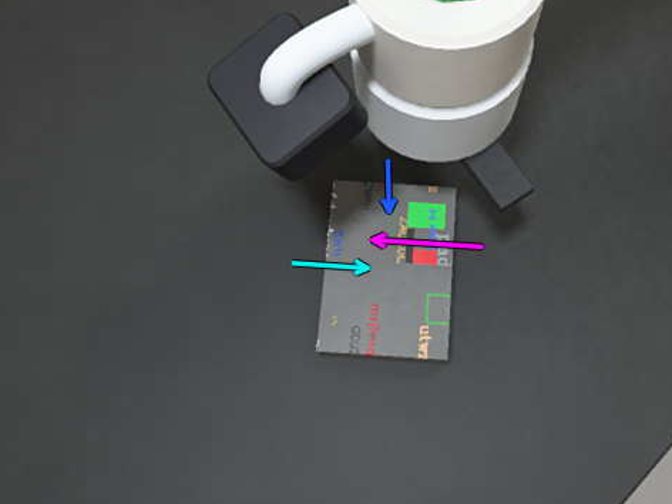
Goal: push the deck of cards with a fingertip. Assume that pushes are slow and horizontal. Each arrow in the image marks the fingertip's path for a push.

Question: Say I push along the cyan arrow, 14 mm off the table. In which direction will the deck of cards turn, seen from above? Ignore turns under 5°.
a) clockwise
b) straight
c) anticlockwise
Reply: b
